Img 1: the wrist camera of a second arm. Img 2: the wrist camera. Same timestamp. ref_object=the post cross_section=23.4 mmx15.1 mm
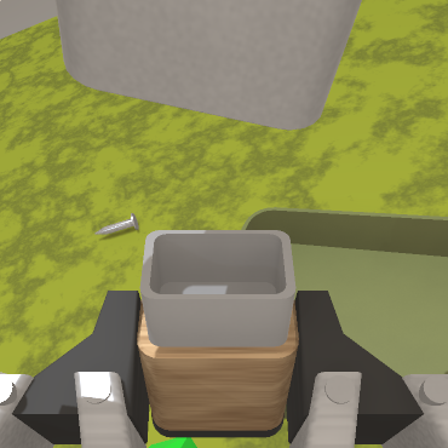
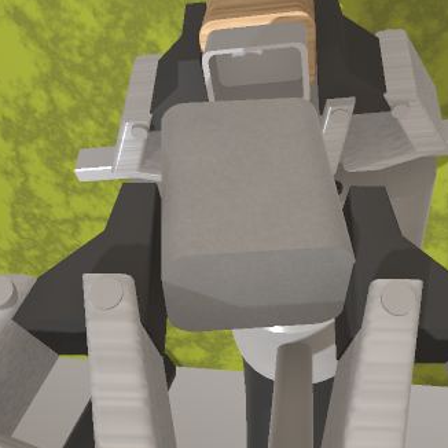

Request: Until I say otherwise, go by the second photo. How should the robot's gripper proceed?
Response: Tilt the gripped object's tail end 9 deg left and 7 deg towards the camera, pivoting on its leading end. Turn it 8 deg counterclockwise, as seen from its tail end. Shift the gripped object 2.1 mm right and 1.7 mm away from the camera. Then push it straight on.

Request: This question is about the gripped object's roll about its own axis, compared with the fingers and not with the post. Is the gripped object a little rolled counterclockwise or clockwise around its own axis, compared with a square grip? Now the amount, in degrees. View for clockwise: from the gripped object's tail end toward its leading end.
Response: Clockwise, 1 deg

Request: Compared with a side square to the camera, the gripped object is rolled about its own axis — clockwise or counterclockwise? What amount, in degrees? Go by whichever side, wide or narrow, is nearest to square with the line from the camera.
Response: Clockwise, 6 deg
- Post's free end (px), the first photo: (217, 262)
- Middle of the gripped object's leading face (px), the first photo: (203, 53)
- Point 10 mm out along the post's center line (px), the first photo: (217, 210)
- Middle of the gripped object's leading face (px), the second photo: (239, 143)
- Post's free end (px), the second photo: (256, 79)
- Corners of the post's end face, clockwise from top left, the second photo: (199, 52), (306, 41), (310, 104), (211, 113)
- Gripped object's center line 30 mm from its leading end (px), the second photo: (254, 269)
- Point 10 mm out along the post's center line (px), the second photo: (254, 100)
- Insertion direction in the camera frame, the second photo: [0.07, -0.68, 0.73]
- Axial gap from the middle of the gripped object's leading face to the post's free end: 30.0 mm
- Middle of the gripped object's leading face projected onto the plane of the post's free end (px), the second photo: (248, 71)
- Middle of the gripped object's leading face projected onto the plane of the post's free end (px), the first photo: (207, 253)

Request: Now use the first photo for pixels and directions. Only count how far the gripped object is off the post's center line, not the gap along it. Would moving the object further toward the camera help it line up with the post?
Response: Yes

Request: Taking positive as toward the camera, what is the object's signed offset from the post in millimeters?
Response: -2.2 mm

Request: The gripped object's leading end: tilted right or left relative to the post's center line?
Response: Left

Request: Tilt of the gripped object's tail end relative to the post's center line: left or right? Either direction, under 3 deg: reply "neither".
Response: Right
